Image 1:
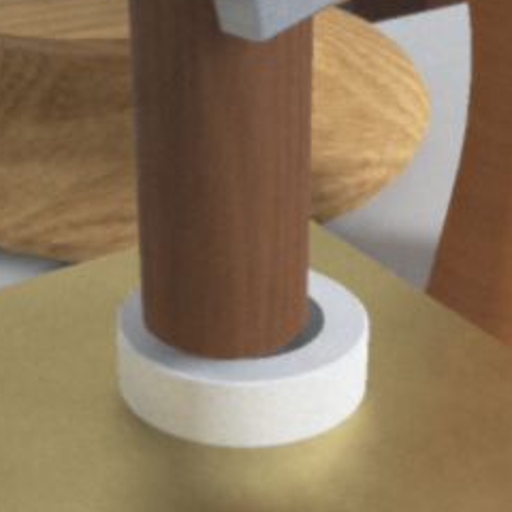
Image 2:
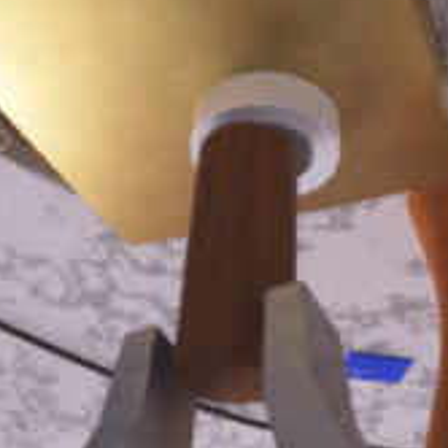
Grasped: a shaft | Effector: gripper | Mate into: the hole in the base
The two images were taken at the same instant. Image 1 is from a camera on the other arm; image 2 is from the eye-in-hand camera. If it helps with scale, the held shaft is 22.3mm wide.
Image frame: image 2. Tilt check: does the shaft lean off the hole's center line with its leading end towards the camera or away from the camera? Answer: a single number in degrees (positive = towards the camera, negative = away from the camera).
-1

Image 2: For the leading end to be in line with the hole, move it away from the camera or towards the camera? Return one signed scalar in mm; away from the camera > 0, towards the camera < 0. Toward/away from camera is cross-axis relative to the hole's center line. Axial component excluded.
3.1

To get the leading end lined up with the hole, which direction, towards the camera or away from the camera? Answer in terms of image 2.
away
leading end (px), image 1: (225, 324)
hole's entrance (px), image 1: (243, 317)
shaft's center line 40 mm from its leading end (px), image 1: (221, 36)
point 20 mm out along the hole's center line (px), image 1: (243, 182)
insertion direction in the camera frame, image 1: [-0.04, 0.80, 0.60]
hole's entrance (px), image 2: (265, 155)
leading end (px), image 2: (249, 150)
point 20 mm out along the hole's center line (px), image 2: (261, 227)
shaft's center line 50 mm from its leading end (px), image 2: (234, 353)
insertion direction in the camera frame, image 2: [0.04, -0.74, 0.67]
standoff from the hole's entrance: 1.2 mm
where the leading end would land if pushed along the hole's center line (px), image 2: (249, 145)
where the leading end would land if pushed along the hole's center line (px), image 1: (225, 332)
